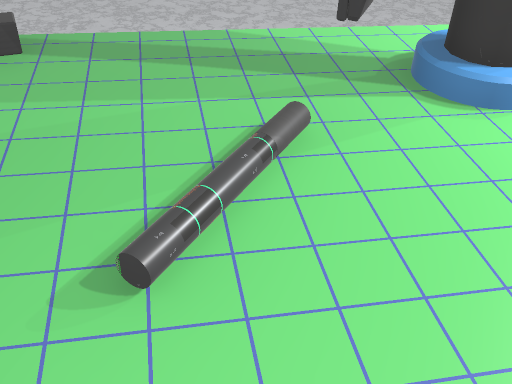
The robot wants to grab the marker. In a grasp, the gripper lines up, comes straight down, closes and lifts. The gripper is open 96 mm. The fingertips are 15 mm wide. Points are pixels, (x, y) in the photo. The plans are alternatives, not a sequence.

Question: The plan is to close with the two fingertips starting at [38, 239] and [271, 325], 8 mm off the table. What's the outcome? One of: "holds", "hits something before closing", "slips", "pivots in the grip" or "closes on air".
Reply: holds

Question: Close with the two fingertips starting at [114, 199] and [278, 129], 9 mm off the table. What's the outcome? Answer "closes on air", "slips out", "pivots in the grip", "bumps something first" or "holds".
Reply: bumps something first

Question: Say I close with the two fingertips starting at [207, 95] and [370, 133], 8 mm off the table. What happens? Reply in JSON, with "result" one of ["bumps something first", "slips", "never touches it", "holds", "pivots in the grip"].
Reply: {"result": "holds"}

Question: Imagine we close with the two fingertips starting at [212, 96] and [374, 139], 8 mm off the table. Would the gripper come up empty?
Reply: No.

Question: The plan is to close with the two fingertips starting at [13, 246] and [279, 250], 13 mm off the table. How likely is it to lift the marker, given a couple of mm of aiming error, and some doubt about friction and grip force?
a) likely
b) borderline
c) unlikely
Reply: c
